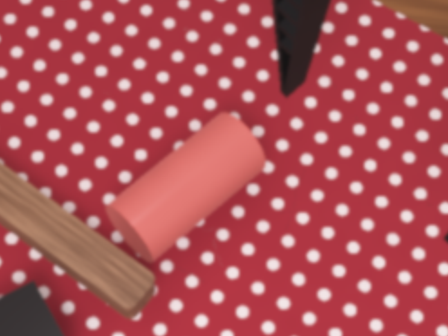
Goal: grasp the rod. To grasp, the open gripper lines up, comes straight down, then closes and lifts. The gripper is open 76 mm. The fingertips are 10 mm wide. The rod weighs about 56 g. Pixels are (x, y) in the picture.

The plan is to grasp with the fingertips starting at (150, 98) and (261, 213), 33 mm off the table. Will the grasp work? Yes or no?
No
